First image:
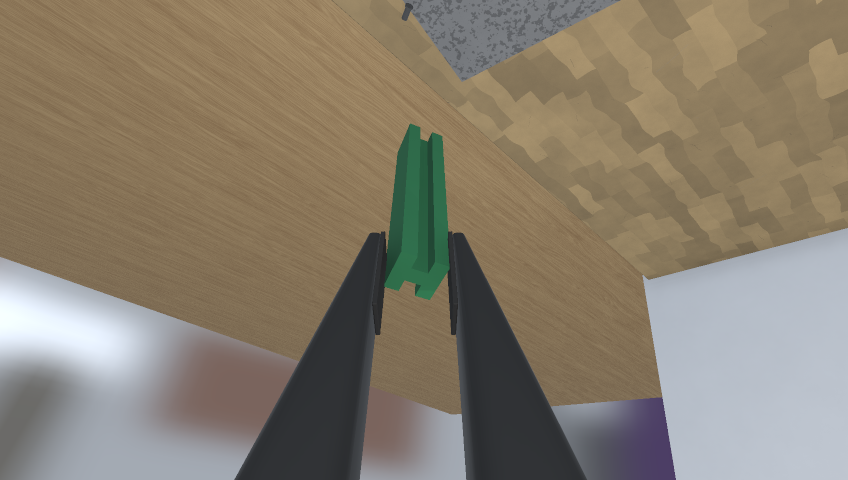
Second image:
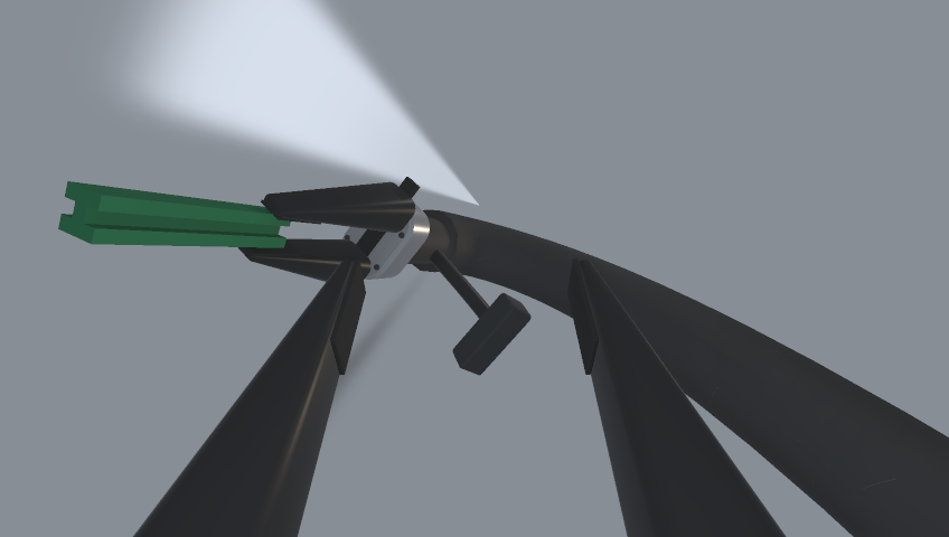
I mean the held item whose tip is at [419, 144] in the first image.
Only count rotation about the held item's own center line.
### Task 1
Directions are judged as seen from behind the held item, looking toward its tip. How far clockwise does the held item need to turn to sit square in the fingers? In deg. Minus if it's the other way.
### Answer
-23
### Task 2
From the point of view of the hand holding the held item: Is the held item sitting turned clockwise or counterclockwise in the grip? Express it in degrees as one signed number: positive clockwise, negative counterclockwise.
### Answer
23
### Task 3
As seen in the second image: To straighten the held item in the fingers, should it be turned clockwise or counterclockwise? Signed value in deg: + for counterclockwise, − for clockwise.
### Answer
-23
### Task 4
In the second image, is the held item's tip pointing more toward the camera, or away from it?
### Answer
toward
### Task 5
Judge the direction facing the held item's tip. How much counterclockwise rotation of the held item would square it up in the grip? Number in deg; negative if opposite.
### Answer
-23
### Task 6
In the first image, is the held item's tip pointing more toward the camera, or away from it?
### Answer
away
